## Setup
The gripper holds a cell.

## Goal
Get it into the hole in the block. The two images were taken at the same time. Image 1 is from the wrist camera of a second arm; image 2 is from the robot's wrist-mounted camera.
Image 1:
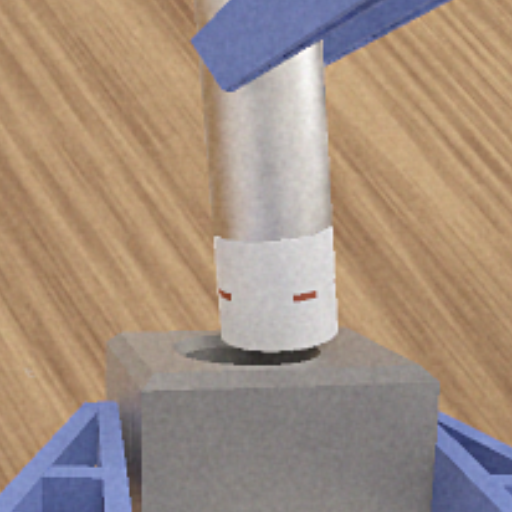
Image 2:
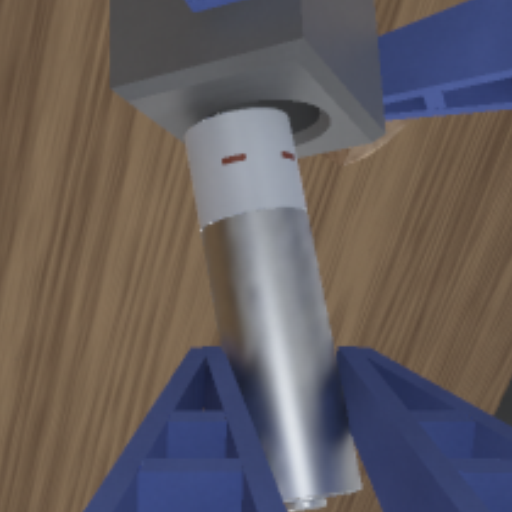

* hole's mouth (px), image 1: (245, 348)
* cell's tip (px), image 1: (279, 335)
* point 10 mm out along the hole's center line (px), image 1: (247, 269)
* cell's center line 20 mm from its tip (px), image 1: (268, 179)
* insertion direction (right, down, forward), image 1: [0.01, 0.99, 0.16]
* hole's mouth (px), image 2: (264, 126)
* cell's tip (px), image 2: (235, 125)
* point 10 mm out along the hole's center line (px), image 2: (268, 194)
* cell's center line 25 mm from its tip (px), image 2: (268, 304)
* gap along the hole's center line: 1 mm
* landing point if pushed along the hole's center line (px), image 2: (235, 118)
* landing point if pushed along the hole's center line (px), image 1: (278, 344)
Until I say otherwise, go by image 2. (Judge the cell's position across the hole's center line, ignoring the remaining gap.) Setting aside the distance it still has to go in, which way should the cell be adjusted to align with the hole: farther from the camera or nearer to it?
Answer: Farther
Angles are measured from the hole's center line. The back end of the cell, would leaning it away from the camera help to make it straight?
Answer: No
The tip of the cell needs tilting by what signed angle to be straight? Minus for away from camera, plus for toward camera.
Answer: -4.6°
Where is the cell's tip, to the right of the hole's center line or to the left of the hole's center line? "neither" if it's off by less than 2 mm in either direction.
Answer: left
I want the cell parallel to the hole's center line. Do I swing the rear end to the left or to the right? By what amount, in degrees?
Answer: 7.5° left
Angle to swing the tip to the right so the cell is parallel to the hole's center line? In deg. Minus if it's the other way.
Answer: 7.5
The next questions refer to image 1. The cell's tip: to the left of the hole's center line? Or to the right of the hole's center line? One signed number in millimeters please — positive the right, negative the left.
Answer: 4
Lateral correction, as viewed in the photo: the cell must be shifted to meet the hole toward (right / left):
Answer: Left
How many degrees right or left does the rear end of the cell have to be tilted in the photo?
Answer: 5.1° right.
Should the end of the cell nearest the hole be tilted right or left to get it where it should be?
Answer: left
